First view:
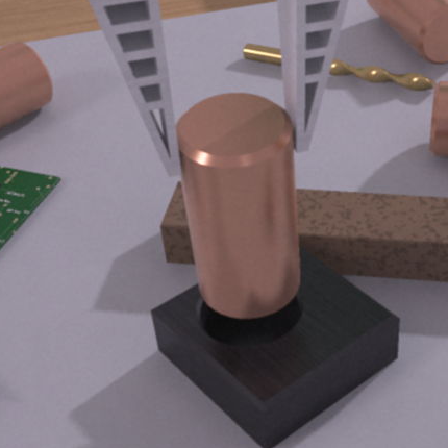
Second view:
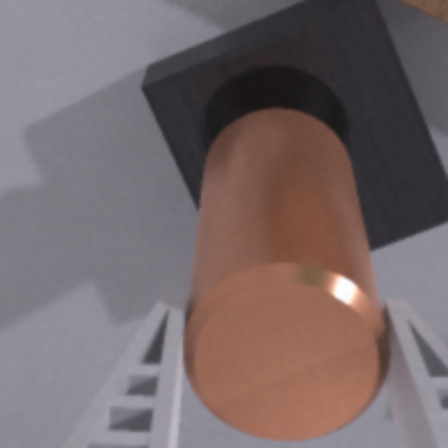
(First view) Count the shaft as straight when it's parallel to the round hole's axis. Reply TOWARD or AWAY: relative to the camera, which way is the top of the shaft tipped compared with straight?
TOWARD
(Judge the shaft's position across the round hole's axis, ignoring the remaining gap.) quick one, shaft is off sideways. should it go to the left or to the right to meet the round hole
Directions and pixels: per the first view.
to the left
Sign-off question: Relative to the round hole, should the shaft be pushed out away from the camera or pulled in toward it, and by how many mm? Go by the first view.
Out away from the camera, 3.0 mm
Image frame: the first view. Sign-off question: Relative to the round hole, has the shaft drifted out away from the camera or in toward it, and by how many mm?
In toward the camera, 3.0 mm
